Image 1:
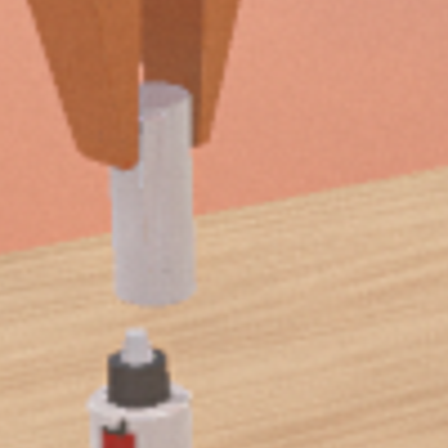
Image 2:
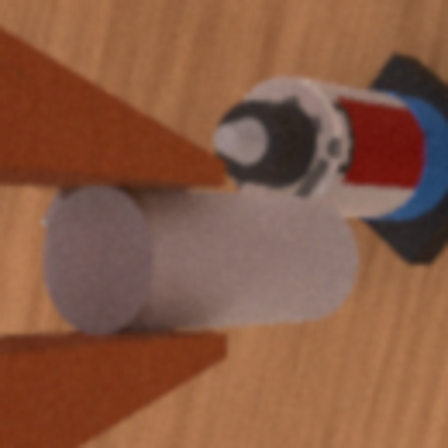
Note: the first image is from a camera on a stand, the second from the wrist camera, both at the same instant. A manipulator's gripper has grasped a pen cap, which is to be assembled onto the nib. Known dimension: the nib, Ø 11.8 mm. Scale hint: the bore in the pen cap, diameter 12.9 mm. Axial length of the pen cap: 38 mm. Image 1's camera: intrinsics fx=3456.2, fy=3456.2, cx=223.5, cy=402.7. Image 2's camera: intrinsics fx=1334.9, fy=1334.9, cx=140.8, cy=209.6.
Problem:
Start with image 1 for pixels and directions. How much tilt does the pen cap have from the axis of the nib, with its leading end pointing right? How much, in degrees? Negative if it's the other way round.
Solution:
0
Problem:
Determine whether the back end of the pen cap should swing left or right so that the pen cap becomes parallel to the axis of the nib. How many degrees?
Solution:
0°
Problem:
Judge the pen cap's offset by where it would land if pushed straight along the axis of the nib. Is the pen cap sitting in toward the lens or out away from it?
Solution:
out
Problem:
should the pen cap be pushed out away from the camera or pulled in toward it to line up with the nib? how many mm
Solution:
pulled in toward the camera, 18.9 mm
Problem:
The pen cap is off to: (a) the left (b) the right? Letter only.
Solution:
b
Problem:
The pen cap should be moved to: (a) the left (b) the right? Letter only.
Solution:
a
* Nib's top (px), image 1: (136, 332)
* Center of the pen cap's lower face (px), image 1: (155, 292)
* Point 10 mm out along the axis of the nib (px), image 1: (133, 279)
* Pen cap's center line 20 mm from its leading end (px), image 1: (151, 188)
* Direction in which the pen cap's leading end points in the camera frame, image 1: [0.03, 0.92, 0.40]
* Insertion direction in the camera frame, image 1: [0.04, 0.92, 0.38]
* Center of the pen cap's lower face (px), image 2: (305, 259)
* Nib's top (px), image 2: (225, 139)
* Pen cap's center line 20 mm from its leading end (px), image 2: (204, 259)
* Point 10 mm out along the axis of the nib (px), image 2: (177, 133)
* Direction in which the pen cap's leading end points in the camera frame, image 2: [0.64, 0.03, 0.76]
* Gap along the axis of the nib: 0.3 mm
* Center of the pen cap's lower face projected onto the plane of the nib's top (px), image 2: (307, 259)
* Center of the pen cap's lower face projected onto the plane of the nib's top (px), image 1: (155, 293)
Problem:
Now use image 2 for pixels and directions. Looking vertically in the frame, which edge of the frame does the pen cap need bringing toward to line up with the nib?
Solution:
The top edge
